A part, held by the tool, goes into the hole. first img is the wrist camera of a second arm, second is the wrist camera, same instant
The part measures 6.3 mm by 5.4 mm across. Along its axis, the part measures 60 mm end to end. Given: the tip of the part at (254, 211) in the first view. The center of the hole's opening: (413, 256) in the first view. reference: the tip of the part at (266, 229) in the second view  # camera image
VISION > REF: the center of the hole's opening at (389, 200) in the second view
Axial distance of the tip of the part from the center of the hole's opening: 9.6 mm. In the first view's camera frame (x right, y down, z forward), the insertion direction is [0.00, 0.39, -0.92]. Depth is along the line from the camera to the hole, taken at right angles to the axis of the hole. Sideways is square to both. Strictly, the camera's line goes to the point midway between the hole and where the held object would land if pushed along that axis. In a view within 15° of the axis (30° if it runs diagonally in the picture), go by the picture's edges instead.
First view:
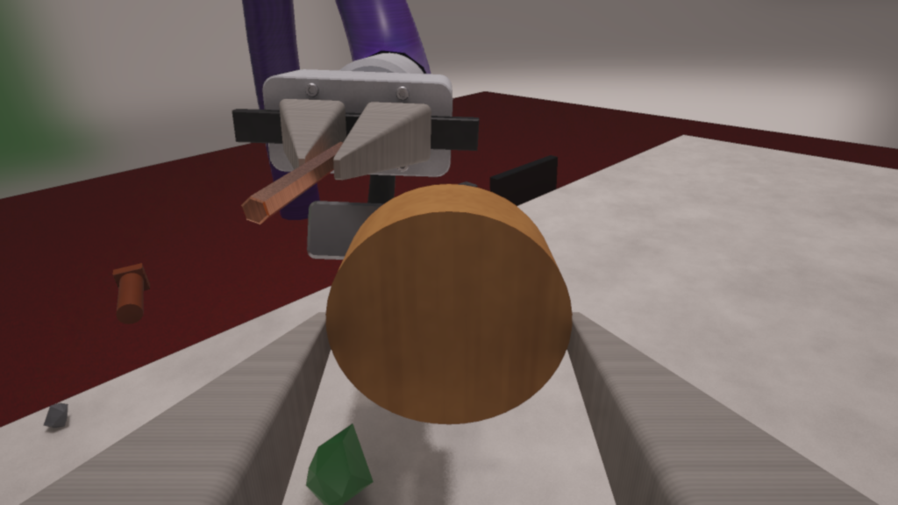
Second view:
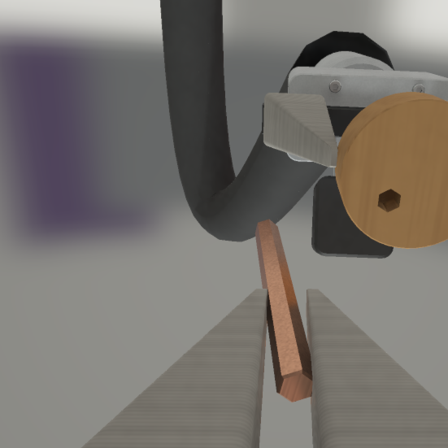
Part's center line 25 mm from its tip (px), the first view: (300, 179)
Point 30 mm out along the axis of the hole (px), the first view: (421, 208)
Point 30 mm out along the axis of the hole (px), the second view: (416, 245)
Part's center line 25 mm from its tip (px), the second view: (275, 274)
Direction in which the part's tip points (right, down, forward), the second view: [-0.12, -0.40, 0.91]
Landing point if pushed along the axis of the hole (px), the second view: (267, 216)
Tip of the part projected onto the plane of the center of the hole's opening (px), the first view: (236, 227)
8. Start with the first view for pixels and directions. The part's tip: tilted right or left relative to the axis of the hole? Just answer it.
Left
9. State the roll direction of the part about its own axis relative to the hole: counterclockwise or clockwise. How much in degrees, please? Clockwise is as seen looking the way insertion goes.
12° clockwise
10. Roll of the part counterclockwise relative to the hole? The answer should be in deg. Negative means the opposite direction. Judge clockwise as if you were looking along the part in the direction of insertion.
-12
